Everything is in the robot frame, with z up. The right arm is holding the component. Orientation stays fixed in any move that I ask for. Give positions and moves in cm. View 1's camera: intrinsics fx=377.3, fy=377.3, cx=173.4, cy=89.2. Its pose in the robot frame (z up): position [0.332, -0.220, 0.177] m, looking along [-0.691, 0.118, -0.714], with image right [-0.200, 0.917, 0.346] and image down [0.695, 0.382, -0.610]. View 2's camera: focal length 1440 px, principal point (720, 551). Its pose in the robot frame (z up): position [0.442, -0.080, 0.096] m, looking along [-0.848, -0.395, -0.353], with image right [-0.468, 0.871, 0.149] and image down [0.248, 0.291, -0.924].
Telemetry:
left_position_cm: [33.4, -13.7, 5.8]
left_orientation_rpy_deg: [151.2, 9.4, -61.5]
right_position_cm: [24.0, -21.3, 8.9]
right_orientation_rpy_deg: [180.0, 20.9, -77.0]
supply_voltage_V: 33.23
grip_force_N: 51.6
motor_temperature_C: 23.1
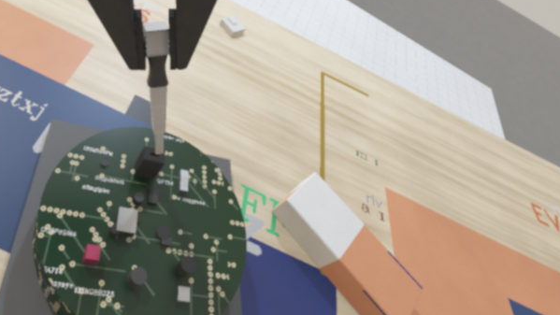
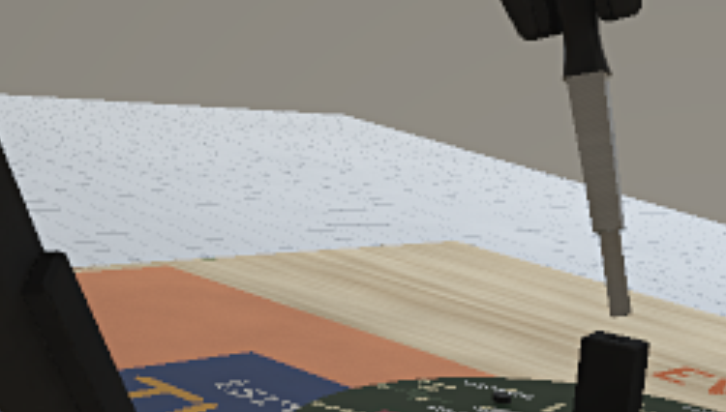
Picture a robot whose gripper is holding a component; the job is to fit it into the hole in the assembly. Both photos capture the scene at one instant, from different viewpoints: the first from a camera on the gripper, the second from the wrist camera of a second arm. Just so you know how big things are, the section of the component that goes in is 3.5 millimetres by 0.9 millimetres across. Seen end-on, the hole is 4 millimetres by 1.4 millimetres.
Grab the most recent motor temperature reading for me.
23.1 C
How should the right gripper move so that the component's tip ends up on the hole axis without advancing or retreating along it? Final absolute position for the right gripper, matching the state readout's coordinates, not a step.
[23.9, -21.4, 8.9]
